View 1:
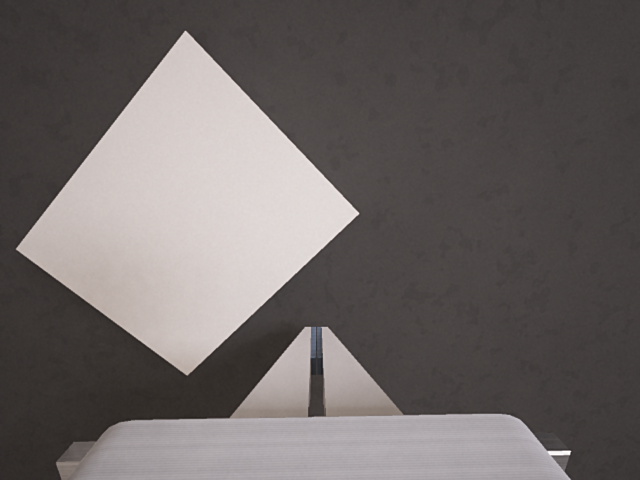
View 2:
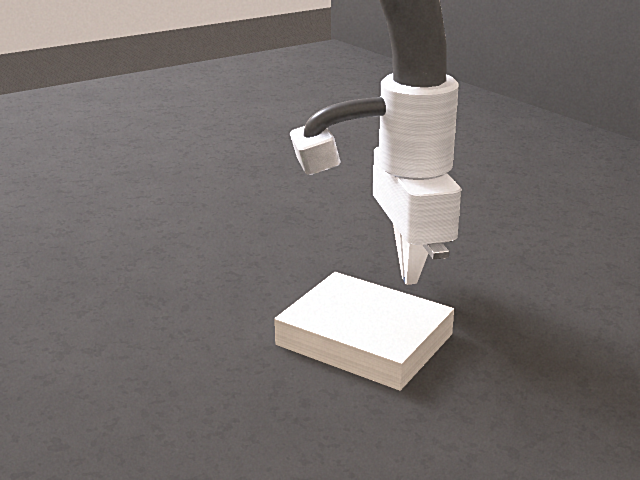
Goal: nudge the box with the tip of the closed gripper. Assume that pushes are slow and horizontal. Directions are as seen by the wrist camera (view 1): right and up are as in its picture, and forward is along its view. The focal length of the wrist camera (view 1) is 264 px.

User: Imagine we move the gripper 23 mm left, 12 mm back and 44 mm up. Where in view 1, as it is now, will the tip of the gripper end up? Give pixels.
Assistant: [262, 243]

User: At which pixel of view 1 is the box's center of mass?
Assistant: [198, 225]

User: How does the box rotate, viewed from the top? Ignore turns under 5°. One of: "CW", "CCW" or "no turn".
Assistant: CCW

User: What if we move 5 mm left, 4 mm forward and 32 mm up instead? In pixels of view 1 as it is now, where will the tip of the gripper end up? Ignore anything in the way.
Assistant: [305, 267]

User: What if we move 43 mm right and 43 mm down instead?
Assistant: [404, 424]
